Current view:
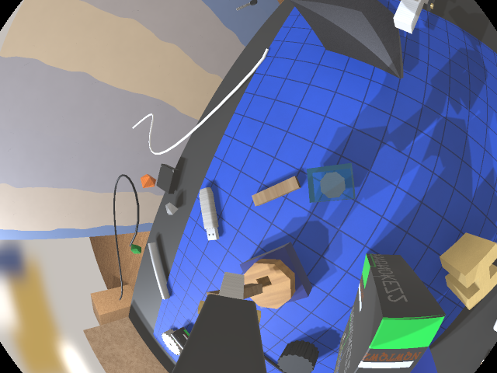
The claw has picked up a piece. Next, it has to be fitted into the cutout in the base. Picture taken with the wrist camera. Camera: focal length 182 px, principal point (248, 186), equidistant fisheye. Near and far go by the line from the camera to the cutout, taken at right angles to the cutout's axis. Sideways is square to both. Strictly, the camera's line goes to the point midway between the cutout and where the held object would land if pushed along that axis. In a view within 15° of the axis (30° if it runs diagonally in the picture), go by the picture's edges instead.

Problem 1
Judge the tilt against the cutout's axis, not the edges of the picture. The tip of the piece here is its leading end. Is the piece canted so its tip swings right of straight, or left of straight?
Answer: Right
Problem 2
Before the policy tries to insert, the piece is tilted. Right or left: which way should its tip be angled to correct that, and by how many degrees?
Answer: Left, 14 degrees
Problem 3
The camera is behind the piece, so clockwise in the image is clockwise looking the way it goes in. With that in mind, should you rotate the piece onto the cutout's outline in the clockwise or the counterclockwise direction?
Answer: Rotate it in the counterclockwise direction.
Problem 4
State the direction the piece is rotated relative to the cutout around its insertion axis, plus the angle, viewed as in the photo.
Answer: clockwise, 15°
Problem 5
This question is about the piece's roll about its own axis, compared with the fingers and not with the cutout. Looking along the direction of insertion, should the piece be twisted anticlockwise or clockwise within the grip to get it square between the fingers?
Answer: clockwise
